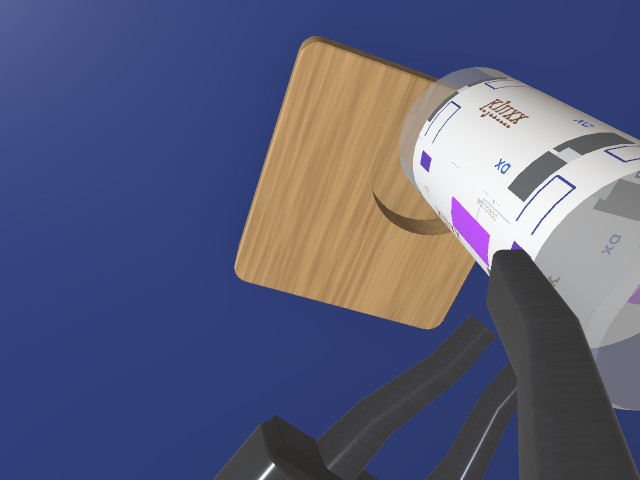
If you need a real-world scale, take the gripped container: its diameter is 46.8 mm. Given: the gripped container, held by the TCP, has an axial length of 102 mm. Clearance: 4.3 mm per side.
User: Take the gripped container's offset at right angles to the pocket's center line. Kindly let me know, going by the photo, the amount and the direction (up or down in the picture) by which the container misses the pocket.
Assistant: Up, 24 mm

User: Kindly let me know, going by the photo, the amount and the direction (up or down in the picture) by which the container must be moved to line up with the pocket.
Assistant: Down, 24 mm

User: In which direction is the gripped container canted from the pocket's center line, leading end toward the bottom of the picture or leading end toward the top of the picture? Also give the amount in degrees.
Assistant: 4 deg up

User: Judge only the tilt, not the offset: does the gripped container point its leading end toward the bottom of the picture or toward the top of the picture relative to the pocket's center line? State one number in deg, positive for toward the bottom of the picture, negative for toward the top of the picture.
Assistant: -4

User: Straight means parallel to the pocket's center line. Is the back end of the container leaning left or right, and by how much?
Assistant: Right, 10°

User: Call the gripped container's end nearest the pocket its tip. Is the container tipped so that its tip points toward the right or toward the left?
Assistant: Its tip points toward the left.

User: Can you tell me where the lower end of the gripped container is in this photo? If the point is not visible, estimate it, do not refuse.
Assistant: [462, 135]

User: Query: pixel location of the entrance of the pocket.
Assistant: [438, 175]

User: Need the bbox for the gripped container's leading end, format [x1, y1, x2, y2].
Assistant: [402, 72, 519, 191]

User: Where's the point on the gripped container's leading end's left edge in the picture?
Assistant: [403, 139]

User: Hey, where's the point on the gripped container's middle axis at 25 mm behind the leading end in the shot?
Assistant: [497, 163]

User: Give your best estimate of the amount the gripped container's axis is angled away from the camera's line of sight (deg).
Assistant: 34

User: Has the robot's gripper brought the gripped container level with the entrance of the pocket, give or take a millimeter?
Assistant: No

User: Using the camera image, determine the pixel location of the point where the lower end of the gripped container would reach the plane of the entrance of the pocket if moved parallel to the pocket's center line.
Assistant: [444, 116]

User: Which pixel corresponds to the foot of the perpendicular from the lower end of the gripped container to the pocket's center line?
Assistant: [454, 199]
